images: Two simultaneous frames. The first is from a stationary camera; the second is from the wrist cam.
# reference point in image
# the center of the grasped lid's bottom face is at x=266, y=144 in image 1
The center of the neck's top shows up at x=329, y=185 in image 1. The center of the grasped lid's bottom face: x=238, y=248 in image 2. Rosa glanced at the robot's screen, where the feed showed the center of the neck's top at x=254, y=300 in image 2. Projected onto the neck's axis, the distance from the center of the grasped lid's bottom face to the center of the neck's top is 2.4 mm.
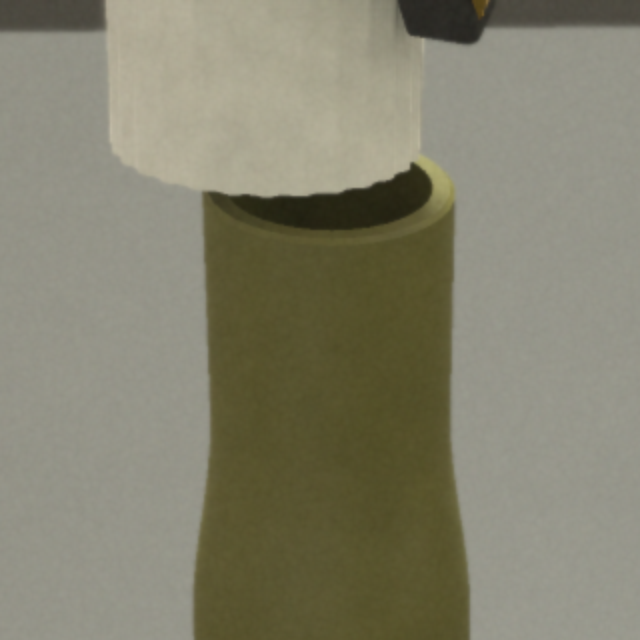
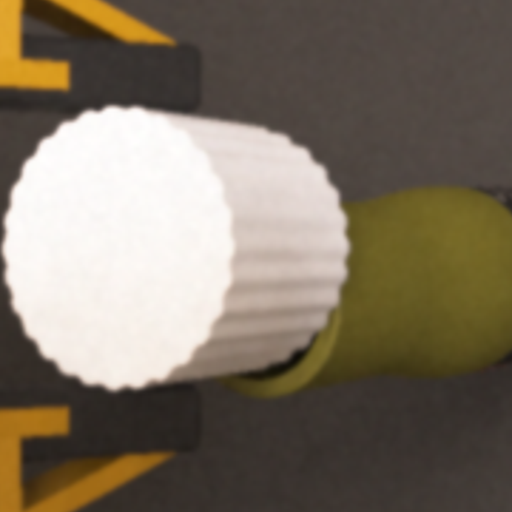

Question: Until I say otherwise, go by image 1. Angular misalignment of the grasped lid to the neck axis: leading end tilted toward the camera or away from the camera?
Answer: toward
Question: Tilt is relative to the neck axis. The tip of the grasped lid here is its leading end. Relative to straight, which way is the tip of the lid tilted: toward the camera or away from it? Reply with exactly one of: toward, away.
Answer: toward
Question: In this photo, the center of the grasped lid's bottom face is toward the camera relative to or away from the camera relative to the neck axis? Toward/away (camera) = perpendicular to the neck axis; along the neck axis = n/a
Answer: away
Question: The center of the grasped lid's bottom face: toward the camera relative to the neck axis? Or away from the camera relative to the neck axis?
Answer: away
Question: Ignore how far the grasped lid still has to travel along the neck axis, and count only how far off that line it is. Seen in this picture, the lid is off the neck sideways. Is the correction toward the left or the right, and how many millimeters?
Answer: Toward the right, 5 mm
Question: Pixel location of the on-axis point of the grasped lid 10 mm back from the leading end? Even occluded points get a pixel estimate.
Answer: x=266, y=17
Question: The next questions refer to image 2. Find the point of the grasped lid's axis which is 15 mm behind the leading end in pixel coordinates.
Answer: x=154, y=248
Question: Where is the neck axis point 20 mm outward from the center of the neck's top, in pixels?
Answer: x=125, y=313
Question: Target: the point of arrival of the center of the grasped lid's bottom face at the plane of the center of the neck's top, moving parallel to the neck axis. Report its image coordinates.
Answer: x=252, y=247
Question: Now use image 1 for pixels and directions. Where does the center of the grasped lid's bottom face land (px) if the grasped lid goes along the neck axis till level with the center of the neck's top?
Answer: x=267, y=173
